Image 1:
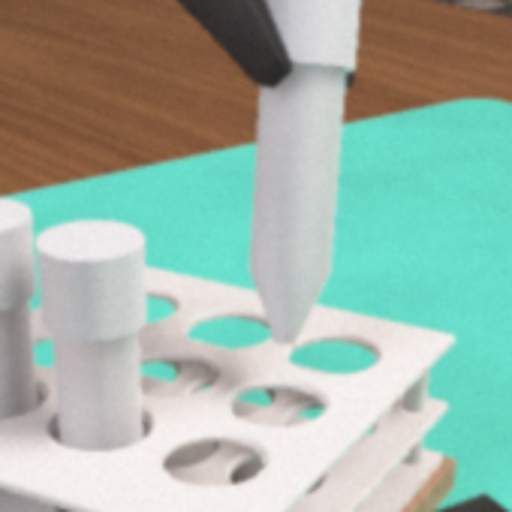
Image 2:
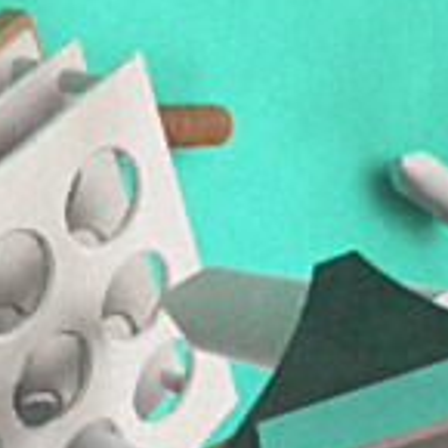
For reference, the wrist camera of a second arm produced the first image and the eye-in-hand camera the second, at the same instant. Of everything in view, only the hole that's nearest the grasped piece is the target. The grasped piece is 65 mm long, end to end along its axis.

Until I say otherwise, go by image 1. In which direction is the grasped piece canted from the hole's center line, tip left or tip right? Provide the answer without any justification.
Left

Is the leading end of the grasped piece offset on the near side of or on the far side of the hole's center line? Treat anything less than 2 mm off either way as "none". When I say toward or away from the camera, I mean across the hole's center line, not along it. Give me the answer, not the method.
Far side

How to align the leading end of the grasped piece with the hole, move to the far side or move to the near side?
Near side

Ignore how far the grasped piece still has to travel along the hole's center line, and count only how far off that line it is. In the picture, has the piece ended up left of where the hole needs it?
No

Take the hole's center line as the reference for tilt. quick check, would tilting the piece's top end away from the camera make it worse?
yes

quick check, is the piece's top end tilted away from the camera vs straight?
yes
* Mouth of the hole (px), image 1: (277, 401)
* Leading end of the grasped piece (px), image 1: (284, 343)
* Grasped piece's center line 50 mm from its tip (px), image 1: (303, 67)
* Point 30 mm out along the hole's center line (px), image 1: (280, 252)
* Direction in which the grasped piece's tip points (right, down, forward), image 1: [-0.06, 0.98, 0.21]
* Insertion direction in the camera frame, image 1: [0.01, 0.85, 0.52]
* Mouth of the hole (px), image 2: (137, 298)
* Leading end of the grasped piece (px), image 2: (168, 299)
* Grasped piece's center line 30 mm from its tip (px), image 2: (278, 322)
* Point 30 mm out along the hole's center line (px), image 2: (266, 350)
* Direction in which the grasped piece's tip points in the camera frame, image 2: [-0.55, -0.05, 0.83]
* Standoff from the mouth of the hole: 9.9 mm
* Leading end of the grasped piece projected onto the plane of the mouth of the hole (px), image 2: (127, 283)
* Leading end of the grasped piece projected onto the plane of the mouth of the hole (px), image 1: (283, 390)
